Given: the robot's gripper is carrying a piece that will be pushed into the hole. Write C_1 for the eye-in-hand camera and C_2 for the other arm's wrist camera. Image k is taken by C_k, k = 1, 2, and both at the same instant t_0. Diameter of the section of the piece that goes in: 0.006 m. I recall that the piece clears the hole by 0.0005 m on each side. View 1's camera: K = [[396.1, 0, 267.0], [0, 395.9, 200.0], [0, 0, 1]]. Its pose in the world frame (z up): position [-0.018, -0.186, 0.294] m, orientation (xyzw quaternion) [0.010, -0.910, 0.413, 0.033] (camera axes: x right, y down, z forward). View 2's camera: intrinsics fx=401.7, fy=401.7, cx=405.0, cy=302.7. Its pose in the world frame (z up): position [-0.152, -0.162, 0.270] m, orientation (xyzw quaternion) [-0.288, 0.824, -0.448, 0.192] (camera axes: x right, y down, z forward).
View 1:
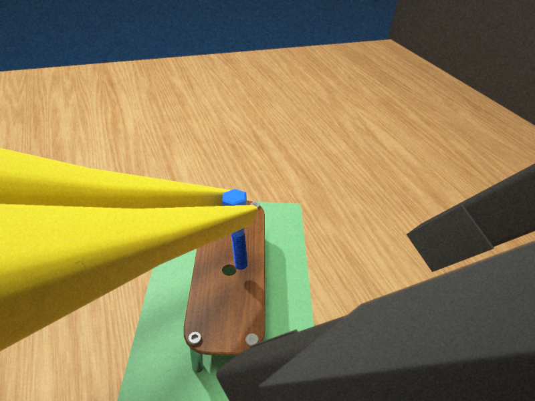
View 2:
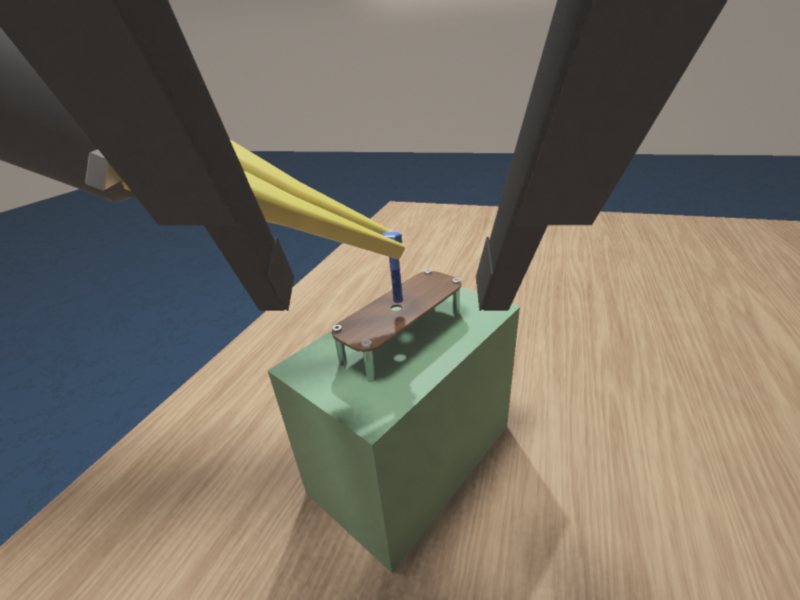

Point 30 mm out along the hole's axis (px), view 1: (229, 225)
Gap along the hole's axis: 8.2 mm
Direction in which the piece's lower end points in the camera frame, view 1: [0.03, 0.80, 0.60]
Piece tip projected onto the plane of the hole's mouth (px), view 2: (399, 313)
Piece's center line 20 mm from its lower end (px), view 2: (395, 268)
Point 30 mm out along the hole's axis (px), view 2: (392, 261)
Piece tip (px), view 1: (241, 265)
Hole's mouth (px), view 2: (396, 307)
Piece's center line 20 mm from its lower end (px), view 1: (238, 232)
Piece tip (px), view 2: (398, 301)
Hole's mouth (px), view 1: (229, 270)
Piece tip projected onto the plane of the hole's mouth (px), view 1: (240, 276)
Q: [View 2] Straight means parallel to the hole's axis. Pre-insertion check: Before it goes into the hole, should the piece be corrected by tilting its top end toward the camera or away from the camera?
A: Its top end should be tilted 7° toward the camera.
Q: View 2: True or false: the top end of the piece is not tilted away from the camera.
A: False
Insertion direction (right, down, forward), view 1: [-0.07, 0.75, 0.66]
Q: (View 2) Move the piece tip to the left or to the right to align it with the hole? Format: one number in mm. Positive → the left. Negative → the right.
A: +1.6
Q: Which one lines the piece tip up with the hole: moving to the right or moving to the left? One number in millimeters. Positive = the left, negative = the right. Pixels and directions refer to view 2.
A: +1.6
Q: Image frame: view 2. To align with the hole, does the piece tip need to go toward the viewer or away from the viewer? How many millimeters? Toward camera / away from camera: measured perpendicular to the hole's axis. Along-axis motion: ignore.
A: Away, 6.6 mm
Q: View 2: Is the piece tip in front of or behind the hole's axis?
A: In front
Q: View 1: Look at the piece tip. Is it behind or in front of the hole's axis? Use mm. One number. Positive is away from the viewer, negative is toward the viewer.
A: -3.9
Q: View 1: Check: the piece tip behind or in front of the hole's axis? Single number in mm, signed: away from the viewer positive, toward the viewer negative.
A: -3.9
